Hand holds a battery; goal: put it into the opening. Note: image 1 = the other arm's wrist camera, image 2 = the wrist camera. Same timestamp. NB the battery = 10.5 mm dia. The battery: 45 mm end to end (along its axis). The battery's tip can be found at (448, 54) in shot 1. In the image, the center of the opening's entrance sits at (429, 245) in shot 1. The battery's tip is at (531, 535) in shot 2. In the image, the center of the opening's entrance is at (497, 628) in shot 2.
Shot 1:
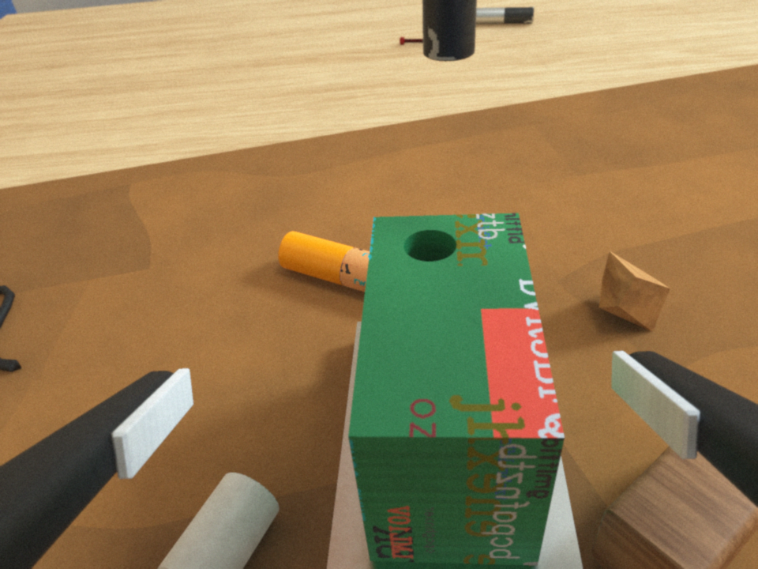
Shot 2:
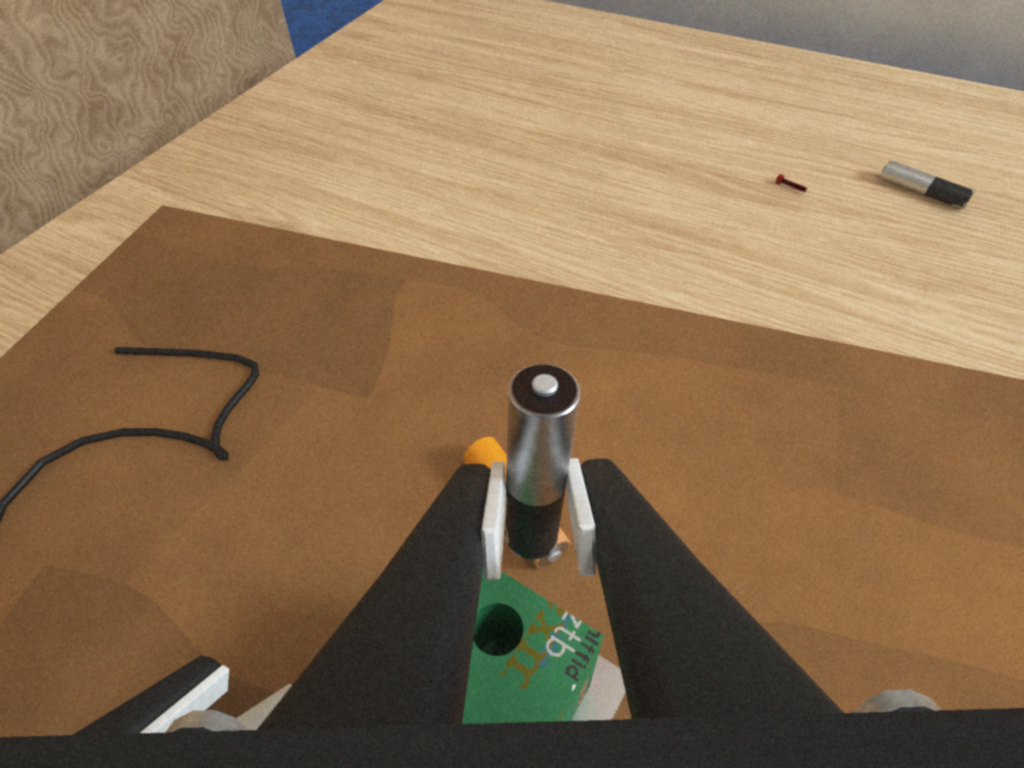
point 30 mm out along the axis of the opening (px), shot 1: (427, 128)
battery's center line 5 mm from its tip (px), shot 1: (449, 28)
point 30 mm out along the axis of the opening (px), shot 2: (492, 580)
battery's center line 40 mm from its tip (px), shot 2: (542, 405)
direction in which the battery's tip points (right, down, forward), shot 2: [-0.02, 0.66, 0.75]
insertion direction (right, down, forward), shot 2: [0.02, 0.63, 0.78]
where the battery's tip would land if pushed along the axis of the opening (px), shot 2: (530, 612)
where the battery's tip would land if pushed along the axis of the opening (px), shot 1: (448, 226)

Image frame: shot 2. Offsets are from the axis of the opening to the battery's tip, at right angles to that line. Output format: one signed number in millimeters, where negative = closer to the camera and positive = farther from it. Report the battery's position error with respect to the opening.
3.6

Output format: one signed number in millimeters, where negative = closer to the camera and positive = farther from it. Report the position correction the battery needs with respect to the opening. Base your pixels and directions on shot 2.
-3.6

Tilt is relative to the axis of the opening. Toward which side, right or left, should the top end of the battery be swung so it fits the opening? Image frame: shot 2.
left

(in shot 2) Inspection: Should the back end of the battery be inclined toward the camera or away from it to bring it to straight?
The back end should be inclined 2° toward the camera.

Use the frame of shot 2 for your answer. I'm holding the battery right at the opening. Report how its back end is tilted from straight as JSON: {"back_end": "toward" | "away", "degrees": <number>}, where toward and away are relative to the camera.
{"back_end": "away", "degrees": 2}

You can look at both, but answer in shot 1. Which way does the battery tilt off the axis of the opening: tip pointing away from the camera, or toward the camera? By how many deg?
toward, 3°

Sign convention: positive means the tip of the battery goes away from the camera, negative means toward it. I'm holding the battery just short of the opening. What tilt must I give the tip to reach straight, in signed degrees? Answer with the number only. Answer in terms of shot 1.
3
